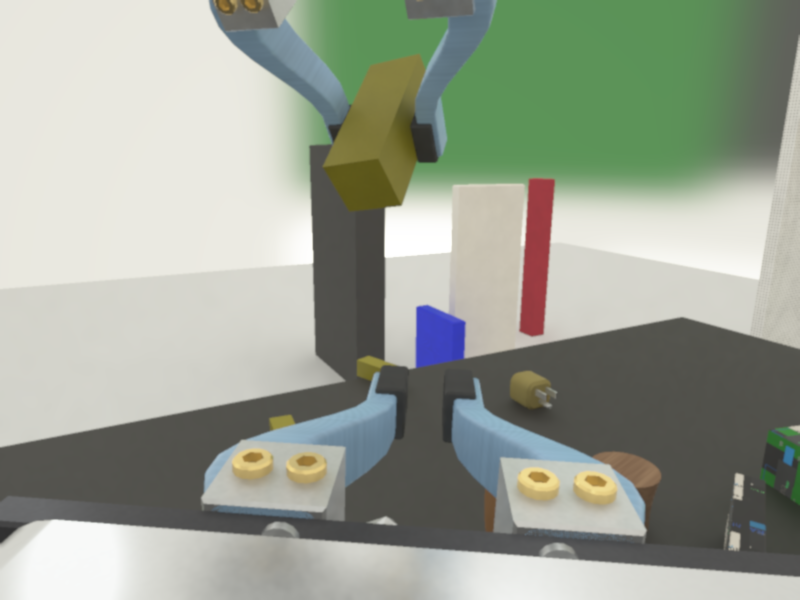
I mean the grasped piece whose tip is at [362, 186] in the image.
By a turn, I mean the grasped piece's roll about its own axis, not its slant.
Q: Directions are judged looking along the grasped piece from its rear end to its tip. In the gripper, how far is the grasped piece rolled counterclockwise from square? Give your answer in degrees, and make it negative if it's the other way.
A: -11

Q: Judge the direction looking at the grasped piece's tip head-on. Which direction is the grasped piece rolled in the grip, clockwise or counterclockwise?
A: counterclockwise

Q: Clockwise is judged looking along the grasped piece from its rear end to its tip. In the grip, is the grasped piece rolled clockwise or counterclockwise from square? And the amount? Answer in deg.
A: clockwise, 11°

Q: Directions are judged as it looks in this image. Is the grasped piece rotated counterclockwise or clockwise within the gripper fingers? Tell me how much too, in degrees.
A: counterclockwise, 11°
